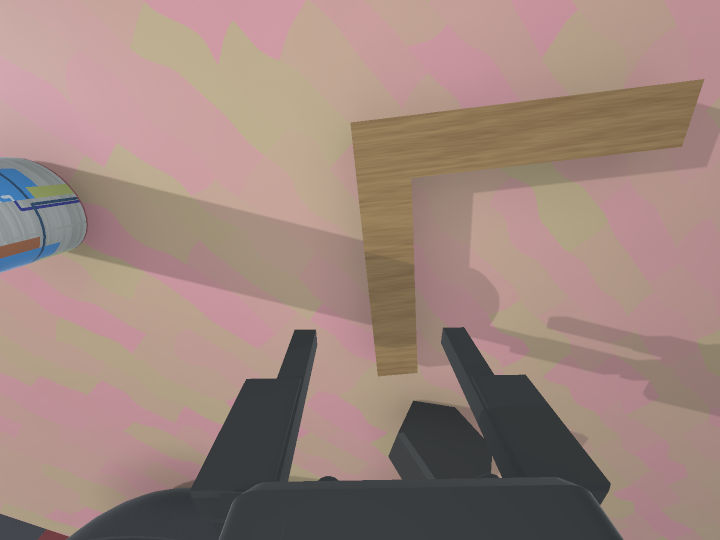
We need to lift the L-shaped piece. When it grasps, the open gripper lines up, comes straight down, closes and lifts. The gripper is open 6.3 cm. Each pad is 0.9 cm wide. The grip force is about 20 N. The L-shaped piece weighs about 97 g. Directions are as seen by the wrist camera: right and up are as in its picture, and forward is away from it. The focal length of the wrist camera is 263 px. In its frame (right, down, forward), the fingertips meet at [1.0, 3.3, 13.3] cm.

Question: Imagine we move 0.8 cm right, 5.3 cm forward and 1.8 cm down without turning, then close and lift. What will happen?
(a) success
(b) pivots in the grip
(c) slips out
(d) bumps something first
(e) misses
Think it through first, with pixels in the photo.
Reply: Open fingertips: [339, 343] and [428, 341]
Their height above the table: 0.6 cm
Way in: clear.
The fingers overlap it by 1.6 cm from their tips.
Width at the pads: 2.6 cm
Once gripped, the pads press on it head-on.
Weight: about 97 g
Center of mass: [448, 210], 9.7 cm horizontally from the middle of where it's gripped
The pads can hold that.
Answer: a
